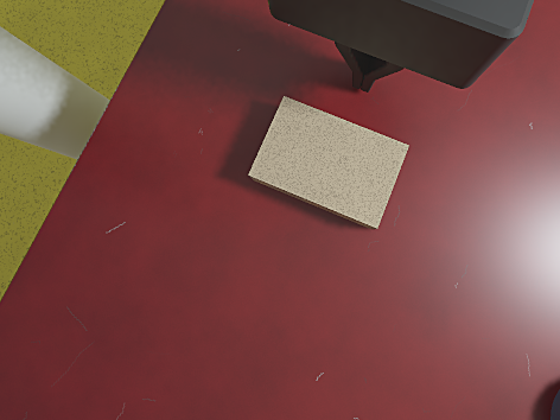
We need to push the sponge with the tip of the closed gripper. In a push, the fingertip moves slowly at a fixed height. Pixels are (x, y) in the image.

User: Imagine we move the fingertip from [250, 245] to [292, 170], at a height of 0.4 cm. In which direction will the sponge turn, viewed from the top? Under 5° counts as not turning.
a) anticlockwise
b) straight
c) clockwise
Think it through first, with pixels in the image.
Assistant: In the image, it goes mostly up.
The center of mass is at [328, 163].
The push's line passes left of the center of mass.
Pushing up, left of the center of mass, turns it clockwise.
Answer: c
